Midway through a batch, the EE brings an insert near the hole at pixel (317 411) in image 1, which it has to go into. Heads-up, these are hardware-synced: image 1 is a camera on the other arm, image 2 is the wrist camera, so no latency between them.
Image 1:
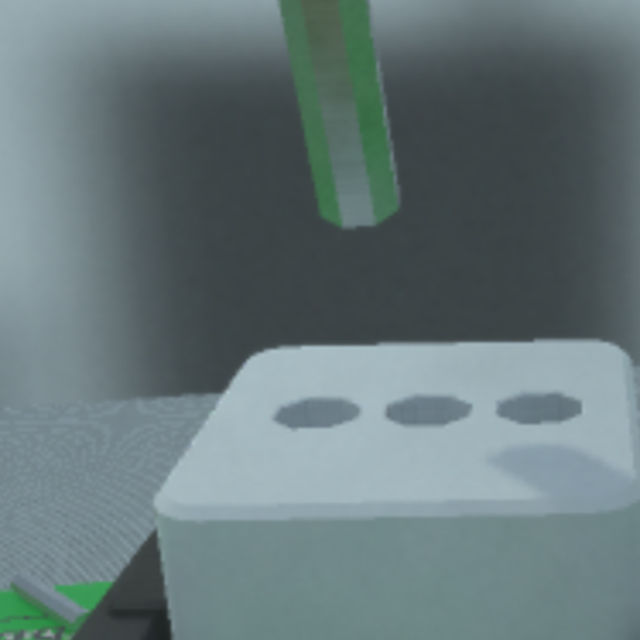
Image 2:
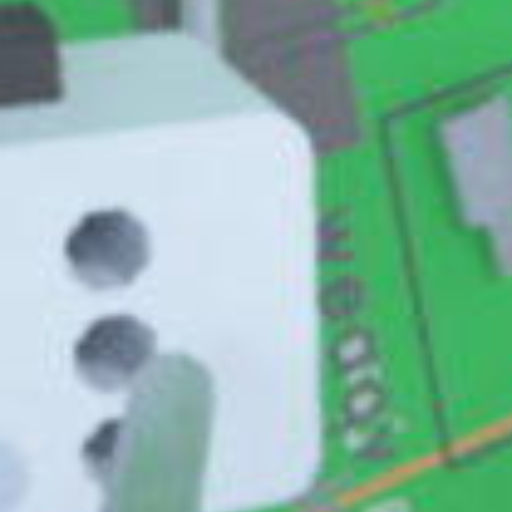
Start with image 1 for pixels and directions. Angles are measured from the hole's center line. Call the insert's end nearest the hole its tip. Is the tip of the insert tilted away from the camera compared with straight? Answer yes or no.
yes

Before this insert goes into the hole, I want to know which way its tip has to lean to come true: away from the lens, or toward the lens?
Toward the lens

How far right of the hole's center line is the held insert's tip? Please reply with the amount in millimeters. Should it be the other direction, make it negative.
6

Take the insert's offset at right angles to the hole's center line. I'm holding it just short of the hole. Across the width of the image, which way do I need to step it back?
To the left.

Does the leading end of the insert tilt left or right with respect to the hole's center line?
right

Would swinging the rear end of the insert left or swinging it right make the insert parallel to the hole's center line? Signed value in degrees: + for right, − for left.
5

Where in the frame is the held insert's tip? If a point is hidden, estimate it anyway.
(360, 204)

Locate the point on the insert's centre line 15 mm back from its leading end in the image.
(336, 66)

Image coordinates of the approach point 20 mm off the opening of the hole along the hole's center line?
(299, 223)

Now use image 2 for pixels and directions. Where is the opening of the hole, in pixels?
(108, 251)

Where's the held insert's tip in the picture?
(173, 389)

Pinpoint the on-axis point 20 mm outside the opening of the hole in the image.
(162, 323)

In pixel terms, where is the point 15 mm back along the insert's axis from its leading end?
(160, 460)

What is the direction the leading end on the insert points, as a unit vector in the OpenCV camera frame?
[0.01, -0.41, 0.91]

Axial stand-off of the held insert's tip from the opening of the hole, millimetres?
22 mm

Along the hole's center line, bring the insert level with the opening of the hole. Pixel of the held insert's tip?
(113, 306)

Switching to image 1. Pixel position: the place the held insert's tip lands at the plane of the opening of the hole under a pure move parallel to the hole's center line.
(376, 409)
